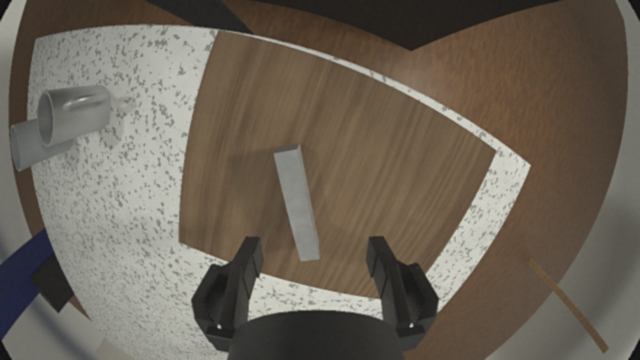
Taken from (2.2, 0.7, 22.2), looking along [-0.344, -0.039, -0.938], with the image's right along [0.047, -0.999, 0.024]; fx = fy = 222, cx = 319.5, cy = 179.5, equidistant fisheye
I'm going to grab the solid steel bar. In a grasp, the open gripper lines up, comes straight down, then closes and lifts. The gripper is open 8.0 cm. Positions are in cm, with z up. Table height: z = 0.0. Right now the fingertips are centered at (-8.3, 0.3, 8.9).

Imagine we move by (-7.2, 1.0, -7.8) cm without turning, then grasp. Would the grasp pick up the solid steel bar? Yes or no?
No

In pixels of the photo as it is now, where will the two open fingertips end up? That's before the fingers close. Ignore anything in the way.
(271, 255) and (337, 256)

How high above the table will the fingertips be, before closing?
1.1 cm

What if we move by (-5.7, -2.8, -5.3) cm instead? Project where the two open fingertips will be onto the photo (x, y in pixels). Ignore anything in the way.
(301, 261) and (373, 259)

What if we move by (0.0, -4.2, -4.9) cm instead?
(316, 219) and (397, 217)

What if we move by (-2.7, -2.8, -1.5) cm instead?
(299, 264) and (388, 261)

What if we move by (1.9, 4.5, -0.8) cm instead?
(208, 219) and (309, 222)
